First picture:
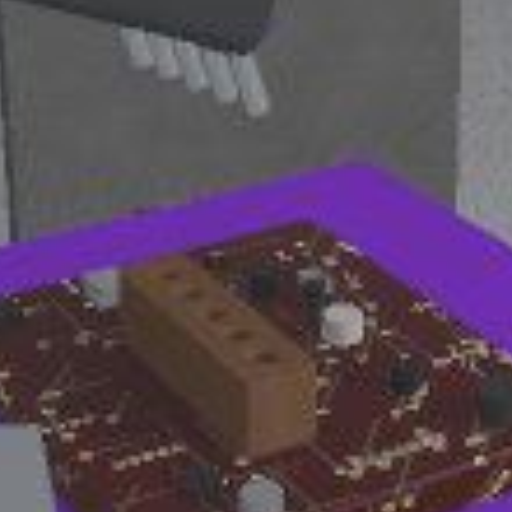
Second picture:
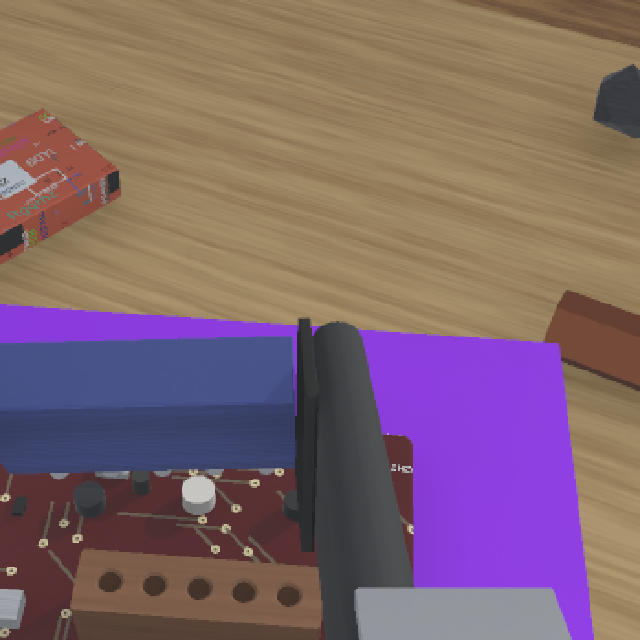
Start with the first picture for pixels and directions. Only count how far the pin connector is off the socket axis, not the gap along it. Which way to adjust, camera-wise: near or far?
Near.

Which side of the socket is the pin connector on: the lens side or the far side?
the far side

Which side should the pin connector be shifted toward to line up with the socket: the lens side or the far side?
the lens side

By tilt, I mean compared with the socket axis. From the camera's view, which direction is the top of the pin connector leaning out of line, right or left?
Left

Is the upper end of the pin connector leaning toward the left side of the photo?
Yes

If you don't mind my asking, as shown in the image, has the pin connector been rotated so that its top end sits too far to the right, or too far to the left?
Its top end sits 16° too far to the left.

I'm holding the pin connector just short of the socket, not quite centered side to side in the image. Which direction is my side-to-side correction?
Rightward.

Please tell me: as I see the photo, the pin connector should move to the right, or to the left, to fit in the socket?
To the right

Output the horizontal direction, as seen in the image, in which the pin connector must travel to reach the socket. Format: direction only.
right

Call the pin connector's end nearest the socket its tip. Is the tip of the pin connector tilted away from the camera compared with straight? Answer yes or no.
yes

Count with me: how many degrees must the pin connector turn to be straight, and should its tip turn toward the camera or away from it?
7 degrees, toward the camera.

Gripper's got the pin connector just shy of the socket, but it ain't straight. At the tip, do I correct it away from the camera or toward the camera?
Toward

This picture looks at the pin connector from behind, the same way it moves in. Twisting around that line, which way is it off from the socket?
Counterclockwise.

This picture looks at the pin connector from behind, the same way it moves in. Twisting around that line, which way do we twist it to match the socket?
Clockwise.

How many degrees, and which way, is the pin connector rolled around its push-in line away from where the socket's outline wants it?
5° counterclockwise.
